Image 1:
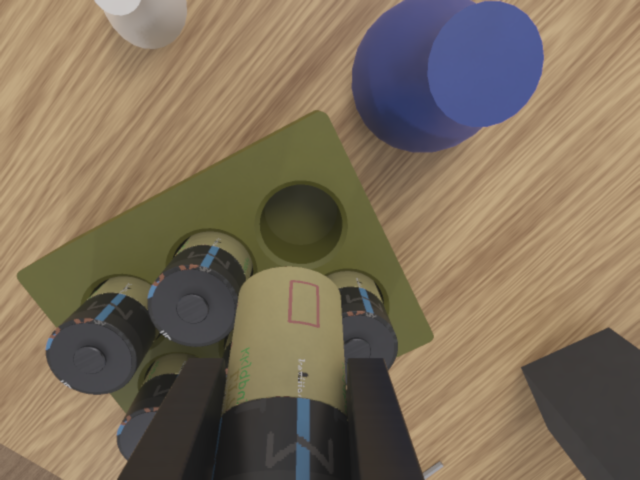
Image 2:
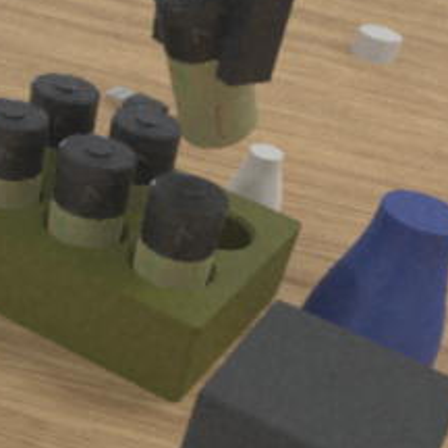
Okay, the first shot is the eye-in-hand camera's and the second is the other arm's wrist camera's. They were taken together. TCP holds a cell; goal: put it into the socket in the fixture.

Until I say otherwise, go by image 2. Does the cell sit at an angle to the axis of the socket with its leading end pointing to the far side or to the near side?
Far side

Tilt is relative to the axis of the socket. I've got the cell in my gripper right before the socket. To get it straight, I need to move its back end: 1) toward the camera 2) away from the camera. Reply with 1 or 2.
2

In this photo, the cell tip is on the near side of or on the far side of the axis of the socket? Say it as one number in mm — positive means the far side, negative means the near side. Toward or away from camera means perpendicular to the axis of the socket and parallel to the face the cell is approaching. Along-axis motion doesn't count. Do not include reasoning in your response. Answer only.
-3.5

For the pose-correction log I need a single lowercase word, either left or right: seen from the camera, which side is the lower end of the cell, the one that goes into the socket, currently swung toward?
right

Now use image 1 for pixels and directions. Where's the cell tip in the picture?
[290, 298]

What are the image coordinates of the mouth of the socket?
[301, 226]

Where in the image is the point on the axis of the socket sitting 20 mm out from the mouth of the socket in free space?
[301, 245]

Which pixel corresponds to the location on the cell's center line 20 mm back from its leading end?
[287, 370]

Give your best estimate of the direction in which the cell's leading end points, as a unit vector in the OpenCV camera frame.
[-0.02, -0.71, 0.71]

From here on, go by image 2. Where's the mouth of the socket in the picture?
[214, 226]

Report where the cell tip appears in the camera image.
[219, 123]

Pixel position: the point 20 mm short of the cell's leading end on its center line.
[210, 71]

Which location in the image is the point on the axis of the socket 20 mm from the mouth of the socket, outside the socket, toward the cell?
[229, 176]

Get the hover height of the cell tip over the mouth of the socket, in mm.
38.5 mm

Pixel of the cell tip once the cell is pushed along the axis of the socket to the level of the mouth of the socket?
[192, 225]

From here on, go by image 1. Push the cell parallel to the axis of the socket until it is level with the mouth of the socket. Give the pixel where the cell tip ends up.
[292, 249]

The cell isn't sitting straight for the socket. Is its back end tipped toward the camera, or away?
Away

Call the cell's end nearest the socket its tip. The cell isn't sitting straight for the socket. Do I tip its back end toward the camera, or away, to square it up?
Toward
